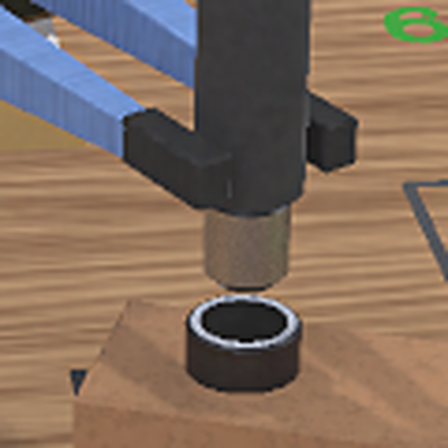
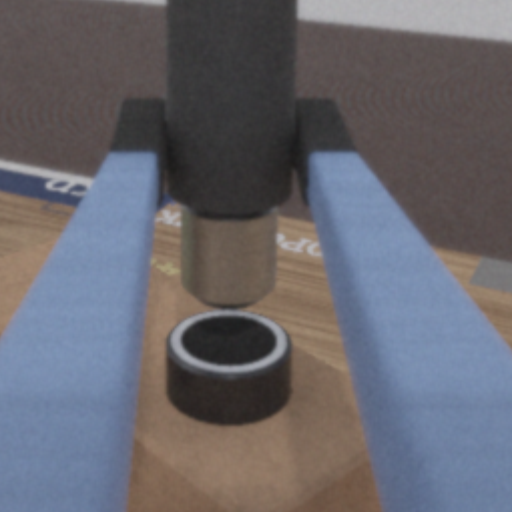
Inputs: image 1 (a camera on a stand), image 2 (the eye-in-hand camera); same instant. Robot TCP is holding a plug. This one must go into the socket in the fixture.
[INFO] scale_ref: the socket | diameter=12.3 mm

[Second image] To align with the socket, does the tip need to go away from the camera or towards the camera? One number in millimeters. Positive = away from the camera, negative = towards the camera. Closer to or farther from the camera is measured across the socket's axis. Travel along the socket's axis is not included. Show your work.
The second image: tip at x=228, y=293, socket at x=228, y=339
The first image: tip at x=245, y=278, socket at x=243, y=321
Let g be the gap along the axis, d the offset away from the second image's camera, and s the offset to the right in the second image
s ≈ -0.1 mm
In the second image it looks 5.5 mm out along the axis: 0.86 g + 0.51 d = 5.5
In the first image it looks 5.7 mm out along the axis: 0.88 g - 0.39 d - 0.28 s = 5.7
Solving: g = 6.4 mm, d = 0.0 mm
Answer: 0.0
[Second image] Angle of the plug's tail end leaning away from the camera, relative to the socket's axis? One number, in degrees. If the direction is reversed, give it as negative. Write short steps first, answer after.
Tip at x=228, y=293
30 mm back along its center line: x=231, y=61
If it were straight, that would be at x=230, y=61
The difference has a component of 0.0 px towards the camera
At about 2.2 px/mm, that's 0.0 / 2.2 = 0.0 mm
Its tail end leans asin(0.0 / 30) = 0° that way
Answer: 0
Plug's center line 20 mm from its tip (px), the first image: x=249, y=145
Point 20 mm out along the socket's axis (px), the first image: x=248, y=189
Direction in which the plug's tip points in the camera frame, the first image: [-0.03, 0.95, 0.31]
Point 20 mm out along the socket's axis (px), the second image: x=230, y=191
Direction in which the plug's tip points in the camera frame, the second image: [0.00, 0.97, 0.24]
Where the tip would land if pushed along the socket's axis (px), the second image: x=228, y=339
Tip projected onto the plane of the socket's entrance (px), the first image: x=244, y=320
